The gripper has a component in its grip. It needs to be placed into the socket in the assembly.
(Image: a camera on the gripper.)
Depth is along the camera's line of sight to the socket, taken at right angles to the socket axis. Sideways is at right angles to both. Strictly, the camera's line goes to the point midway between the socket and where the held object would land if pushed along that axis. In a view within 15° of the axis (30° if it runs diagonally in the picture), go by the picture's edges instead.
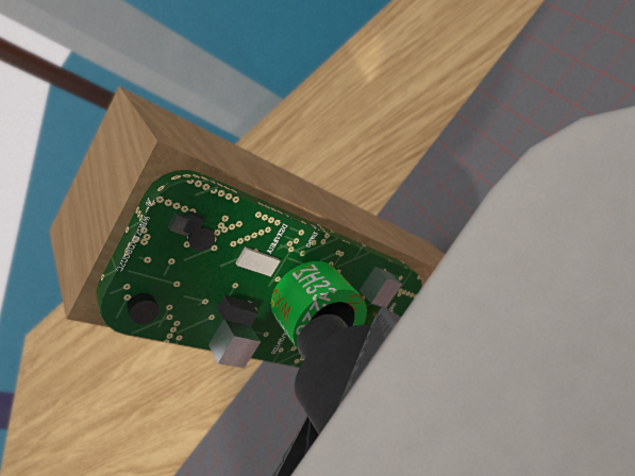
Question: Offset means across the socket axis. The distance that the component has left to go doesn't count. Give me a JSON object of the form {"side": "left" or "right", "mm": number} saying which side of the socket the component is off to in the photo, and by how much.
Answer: {"side": "left", "mm": 4}

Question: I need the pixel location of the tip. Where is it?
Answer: x=320, y=335

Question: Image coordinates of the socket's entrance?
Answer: x=331, y=324

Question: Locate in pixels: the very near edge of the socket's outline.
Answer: x=319, y=309

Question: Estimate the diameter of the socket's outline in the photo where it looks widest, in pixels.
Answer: 55

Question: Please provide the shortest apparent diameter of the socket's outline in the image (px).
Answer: 37

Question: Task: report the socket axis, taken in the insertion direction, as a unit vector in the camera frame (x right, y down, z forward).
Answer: [-0.49, -0.50, 0.71]

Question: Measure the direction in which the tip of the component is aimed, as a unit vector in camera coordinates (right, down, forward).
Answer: [-0.48, -0.51, 0.72]

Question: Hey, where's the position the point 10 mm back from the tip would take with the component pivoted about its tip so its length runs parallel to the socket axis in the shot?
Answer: x=338, y=359

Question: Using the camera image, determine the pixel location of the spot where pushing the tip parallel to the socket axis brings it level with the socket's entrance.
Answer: x=317, y=331

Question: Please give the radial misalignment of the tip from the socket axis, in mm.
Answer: 4
